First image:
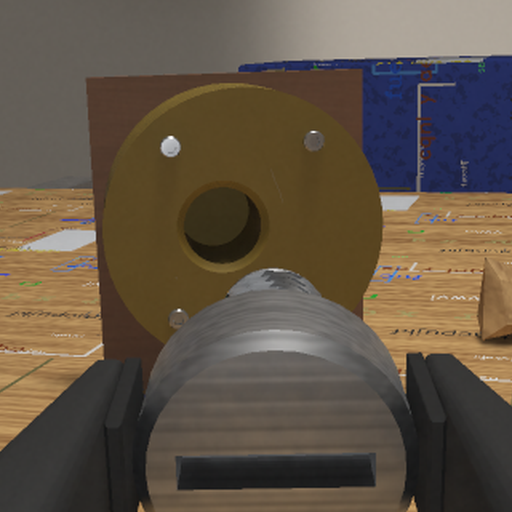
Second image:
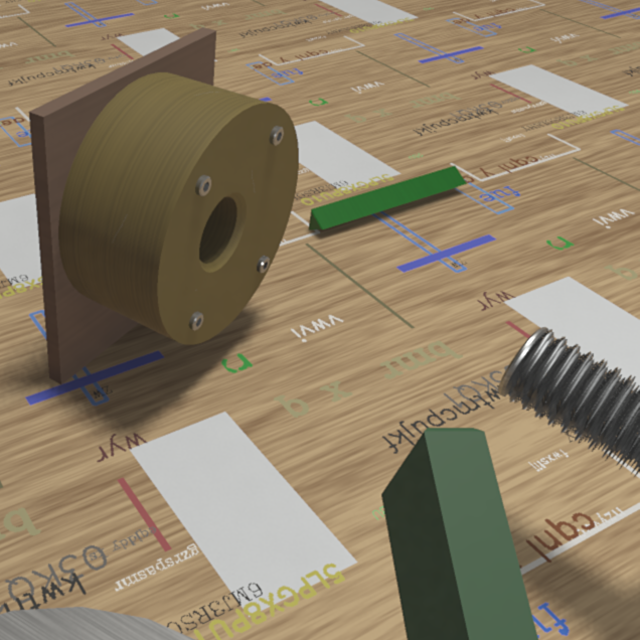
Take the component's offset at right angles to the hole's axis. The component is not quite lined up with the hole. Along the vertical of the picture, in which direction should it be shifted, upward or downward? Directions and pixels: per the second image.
Upward
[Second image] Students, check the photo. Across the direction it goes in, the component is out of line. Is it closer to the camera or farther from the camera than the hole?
Farther
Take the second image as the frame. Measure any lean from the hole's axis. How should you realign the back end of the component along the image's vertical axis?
Tilt it up
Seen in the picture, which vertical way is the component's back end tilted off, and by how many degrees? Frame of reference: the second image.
Down, 9°
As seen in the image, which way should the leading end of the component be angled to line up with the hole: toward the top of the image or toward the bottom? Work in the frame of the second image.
bottom
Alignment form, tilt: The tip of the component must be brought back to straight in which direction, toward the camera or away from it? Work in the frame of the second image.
The tip must be brought back 3° toward the camera.
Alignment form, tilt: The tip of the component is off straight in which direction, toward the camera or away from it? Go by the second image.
The tip is off straight by 3° away from the camera.
